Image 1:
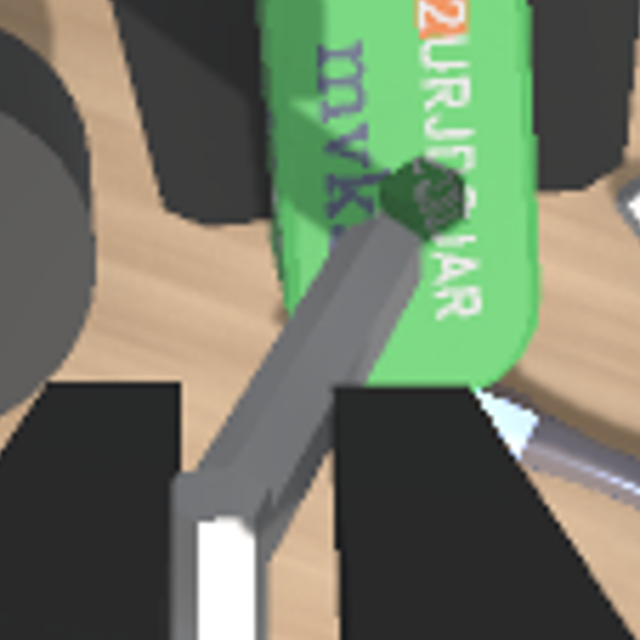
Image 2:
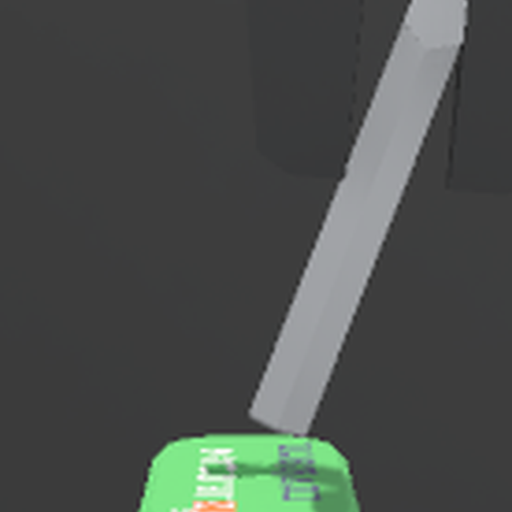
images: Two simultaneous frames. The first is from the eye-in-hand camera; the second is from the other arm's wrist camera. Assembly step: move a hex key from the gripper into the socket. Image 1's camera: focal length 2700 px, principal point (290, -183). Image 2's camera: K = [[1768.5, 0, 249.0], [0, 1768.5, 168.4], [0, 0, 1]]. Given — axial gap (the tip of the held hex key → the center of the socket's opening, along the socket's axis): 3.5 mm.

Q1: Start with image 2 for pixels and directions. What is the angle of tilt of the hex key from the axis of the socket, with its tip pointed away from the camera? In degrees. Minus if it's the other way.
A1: 0

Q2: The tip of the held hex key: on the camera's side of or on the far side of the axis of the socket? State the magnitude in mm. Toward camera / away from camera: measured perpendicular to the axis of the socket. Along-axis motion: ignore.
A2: Far side, 2.0 mm

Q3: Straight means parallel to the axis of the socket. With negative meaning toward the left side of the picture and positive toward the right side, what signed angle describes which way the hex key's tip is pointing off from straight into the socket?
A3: -21°

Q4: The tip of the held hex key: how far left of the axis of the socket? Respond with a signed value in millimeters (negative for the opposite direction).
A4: -3.3

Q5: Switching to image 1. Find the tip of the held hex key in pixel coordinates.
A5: (383, 252)

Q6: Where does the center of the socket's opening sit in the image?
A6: (422, 200)

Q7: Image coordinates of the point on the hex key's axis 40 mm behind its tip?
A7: (212, 549)

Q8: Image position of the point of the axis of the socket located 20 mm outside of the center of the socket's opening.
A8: (469, 324)

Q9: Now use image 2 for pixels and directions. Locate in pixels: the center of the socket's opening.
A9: (239, 468)

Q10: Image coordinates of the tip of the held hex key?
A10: (276, 425)

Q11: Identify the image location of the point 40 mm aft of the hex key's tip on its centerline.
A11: (439, 13)

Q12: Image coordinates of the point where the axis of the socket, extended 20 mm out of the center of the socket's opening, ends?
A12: (239, 246)

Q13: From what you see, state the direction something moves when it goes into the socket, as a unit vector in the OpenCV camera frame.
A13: [0.00, 1.00, 0.04]

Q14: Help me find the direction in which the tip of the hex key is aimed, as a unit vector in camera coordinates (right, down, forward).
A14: [-0.36, 0.93, 0.05]

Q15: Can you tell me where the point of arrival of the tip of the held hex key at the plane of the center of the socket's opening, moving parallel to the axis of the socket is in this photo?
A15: (276, 463)

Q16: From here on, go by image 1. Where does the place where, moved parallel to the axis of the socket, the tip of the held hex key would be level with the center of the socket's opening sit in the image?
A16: (377, 232)
